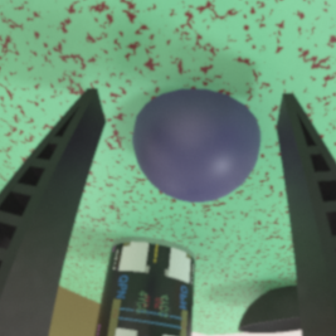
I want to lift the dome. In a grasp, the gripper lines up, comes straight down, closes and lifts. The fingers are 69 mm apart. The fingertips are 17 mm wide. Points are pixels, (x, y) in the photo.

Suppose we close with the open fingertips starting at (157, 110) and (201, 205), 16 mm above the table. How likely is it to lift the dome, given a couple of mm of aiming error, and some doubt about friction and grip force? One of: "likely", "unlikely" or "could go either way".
could go either way
